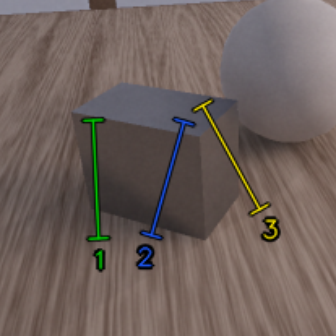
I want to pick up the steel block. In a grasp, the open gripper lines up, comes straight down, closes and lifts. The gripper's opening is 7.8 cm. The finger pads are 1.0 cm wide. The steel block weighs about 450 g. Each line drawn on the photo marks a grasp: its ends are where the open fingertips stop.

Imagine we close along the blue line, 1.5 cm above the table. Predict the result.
It's held firmly, and lifts cleanly.
